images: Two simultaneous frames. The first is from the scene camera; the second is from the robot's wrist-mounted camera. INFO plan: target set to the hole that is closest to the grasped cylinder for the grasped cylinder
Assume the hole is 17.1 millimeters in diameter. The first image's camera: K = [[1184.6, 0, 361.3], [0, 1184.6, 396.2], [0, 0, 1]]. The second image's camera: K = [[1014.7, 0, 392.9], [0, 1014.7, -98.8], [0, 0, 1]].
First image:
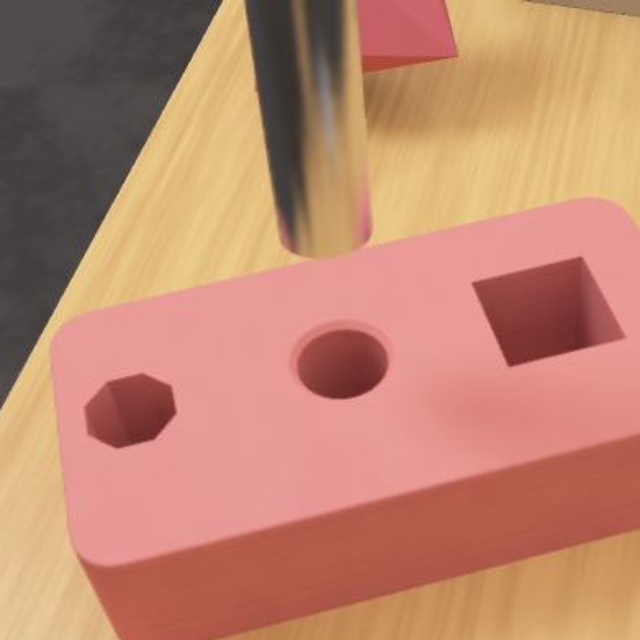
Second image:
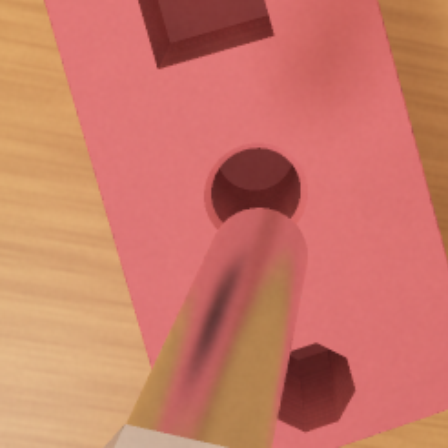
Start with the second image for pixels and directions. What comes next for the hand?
Swing the grasped cylinder's rear end 7° to the right, pivoting on its tip. Then guide it straight in.

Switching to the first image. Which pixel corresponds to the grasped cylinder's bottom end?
(325, 230)

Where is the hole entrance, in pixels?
(342, 359)

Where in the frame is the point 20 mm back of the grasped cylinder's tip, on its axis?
(313, 121)

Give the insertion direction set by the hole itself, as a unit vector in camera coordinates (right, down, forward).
[0.08, 0.63, 0.77]

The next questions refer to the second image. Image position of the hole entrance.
(256, 194)

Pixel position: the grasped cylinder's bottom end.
(259, 256)

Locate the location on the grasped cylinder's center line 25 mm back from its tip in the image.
(236, 326)

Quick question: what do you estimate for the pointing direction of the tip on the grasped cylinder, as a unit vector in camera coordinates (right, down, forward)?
[-0.01, -0.02, 1.00]

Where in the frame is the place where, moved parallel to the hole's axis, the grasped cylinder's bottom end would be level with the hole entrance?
(257, 192)

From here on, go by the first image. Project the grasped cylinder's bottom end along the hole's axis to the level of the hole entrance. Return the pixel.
(343, 360)

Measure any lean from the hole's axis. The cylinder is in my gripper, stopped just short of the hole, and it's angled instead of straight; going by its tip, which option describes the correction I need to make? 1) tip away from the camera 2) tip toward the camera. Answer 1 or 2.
1

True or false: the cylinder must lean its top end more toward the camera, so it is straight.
True
